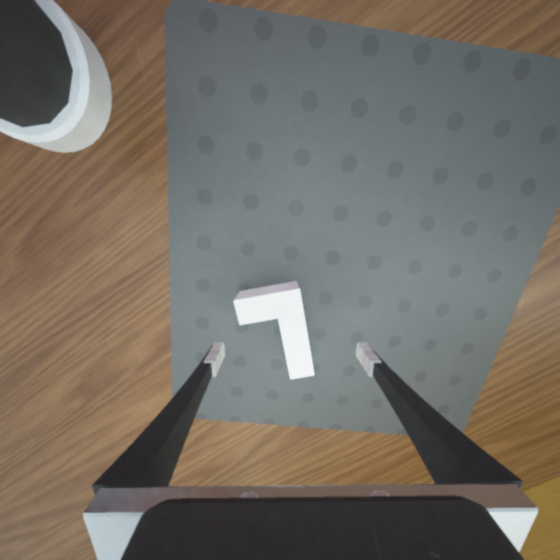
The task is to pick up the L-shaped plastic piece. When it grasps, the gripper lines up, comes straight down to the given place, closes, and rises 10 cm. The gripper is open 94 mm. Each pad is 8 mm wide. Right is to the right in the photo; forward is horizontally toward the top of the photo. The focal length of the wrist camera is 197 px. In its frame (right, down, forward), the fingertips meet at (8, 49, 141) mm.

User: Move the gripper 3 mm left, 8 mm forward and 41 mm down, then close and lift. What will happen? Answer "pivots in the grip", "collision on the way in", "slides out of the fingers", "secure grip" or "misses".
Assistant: secure grip

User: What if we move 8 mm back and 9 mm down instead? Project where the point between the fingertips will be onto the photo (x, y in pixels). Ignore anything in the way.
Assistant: (289, 351)

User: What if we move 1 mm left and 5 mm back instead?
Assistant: (289, 354)

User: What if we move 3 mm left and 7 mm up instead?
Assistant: (287, 354)

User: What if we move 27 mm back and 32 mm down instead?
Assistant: (288, 355)

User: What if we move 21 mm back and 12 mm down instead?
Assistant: (289, 364)

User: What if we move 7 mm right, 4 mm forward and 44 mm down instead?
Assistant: (295, 317)

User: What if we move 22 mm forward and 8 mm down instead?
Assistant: (290, 316)
